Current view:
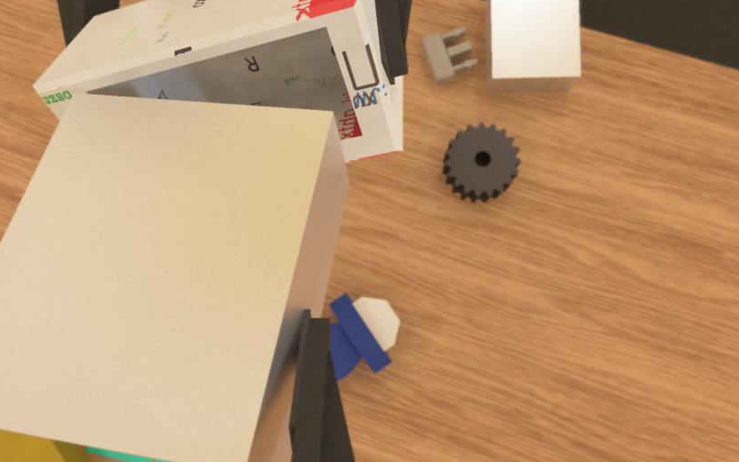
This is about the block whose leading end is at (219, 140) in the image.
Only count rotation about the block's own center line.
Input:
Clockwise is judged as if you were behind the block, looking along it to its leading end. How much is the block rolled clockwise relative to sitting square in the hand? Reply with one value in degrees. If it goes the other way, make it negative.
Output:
-7
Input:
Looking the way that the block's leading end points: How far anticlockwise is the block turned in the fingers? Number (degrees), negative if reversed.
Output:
+7
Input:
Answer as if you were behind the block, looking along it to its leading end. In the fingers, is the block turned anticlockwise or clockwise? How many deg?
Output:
Anticlockwise, 7°
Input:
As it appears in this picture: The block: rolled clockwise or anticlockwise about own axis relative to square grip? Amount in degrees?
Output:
Anticlockwise, 7°
